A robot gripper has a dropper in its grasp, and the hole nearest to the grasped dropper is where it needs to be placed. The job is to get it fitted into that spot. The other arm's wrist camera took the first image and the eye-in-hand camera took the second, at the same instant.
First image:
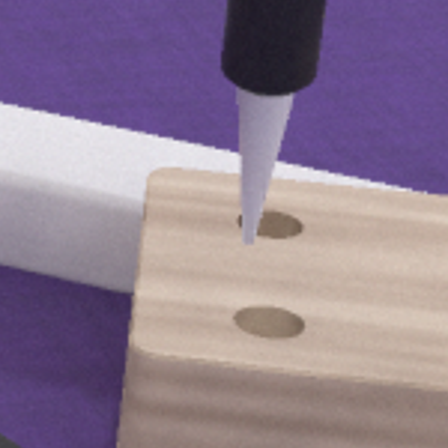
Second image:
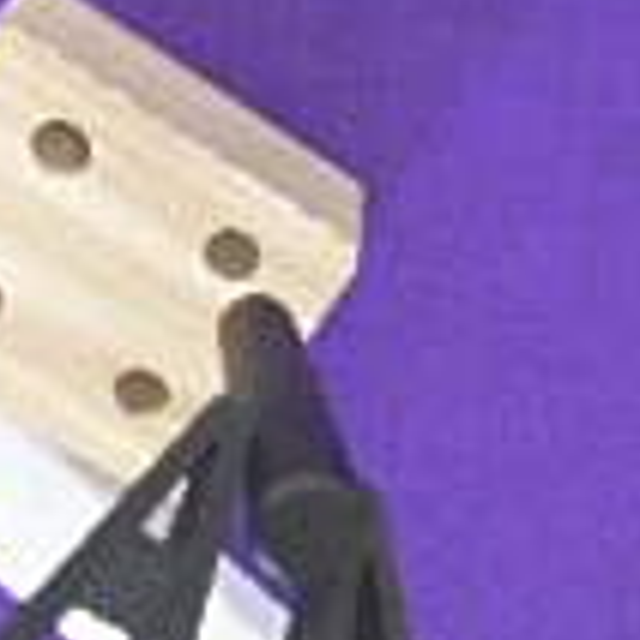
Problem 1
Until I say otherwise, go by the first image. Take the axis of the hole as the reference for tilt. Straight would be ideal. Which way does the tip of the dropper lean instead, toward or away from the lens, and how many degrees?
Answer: Away from the lens, 14°

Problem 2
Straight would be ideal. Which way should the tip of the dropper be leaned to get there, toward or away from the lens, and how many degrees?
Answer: Toward the lens, 14°

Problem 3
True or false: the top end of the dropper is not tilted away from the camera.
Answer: True

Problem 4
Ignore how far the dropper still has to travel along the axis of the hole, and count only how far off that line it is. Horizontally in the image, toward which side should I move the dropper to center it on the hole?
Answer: The right.

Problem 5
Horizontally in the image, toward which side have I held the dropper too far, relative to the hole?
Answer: The left.
